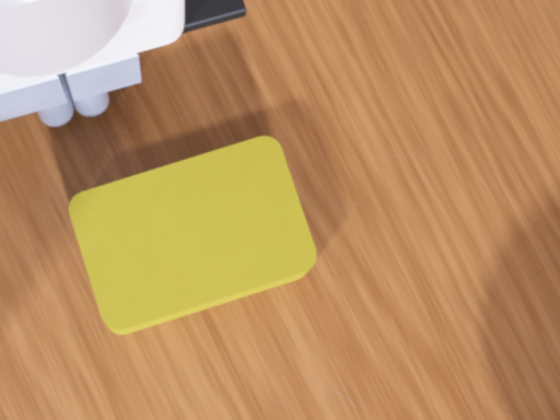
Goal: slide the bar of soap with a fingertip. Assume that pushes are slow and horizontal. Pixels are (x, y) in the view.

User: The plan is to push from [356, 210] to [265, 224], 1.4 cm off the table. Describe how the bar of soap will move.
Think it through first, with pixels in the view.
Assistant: In the view, it goes mostly left.
The center of mass is at [192, 236].
The push's line passes through the center of mass.
Pushing left, through the center of mass, slides it with almost no turn.
Answer: It slides along with almost no turn.
